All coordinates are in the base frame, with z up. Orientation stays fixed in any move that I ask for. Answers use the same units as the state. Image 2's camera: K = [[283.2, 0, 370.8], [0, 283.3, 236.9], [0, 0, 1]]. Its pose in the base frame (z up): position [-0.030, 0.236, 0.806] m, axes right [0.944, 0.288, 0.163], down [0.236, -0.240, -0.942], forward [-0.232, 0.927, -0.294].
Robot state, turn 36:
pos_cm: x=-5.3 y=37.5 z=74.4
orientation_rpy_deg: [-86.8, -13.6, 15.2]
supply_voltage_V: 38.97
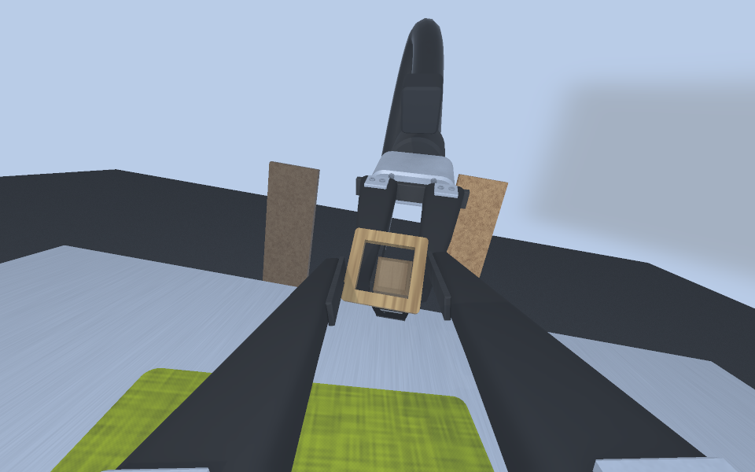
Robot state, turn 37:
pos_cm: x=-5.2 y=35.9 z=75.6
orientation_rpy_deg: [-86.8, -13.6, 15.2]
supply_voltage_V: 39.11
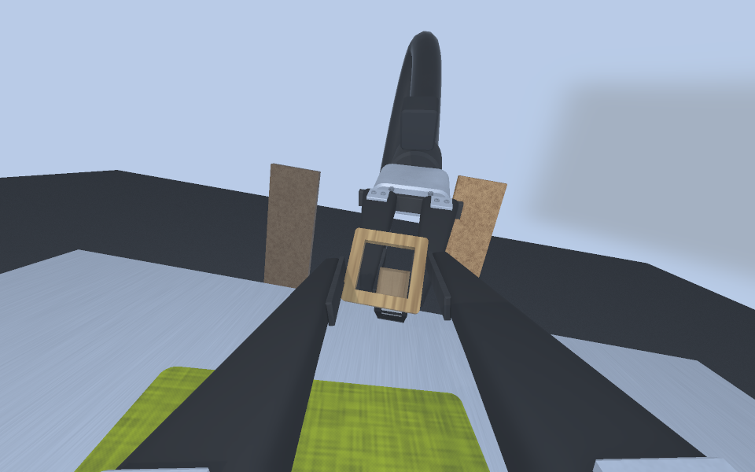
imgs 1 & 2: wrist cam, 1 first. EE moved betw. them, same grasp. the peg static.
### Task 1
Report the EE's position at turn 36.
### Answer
x=-5.3 y=37.5 z=74.4

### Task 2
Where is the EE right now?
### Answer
x=-5.2 y=35.9 z=75.6

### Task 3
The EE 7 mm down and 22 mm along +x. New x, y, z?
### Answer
x=-3.0 y=35.9 z=74.9
